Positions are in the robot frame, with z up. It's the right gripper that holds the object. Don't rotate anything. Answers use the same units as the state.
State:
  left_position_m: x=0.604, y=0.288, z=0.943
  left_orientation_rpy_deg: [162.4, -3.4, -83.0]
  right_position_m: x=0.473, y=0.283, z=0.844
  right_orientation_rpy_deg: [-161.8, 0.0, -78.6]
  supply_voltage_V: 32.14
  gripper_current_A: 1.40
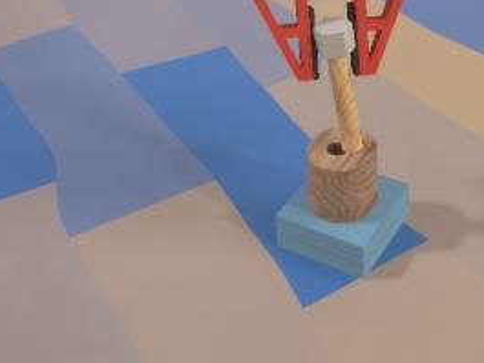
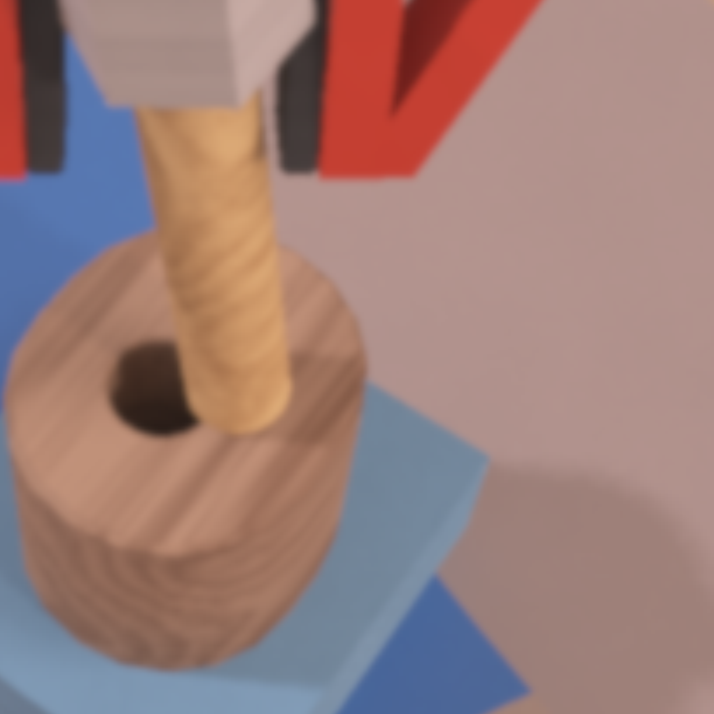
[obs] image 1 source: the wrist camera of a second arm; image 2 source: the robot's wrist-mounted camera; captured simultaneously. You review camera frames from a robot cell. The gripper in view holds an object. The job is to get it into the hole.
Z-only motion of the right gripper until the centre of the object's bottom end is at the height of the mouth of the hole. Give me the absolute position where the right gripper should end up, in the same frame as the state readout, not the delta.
x=0.473, y=0.283, z=0.844

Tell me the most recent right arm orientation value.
[-161.8, 0.0, -78.6]
